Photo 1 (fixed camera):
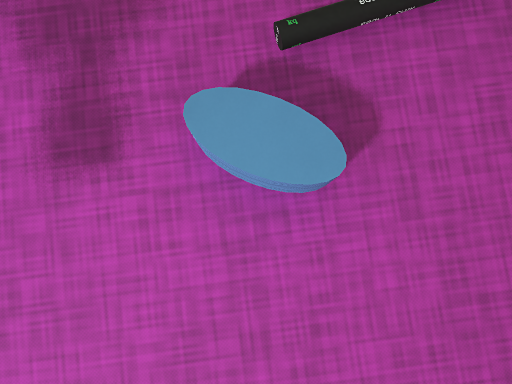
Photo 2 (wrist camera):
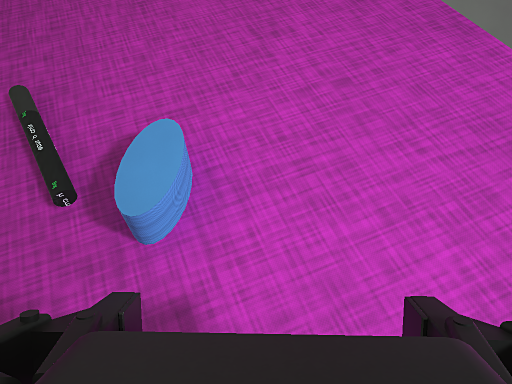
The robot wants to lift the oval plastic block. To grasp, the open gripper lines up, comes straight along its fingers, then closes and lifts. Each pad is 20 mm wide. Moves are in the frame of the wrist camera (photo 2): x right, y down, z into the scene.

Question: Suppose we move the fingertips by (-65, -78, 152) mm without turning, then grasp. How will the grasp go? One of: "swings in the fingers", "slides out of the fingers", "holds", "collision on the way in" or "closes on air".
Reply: holds

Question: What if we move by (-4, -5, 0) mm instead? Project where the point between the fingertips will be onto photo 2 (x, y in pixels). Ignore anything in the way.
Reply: (256, 307)

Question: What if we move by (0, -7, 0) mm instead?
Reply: (270, 302)

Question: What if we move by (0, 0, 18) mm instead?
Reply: (268, 306)

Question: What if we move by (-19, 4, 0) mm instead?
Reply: (211, 336)
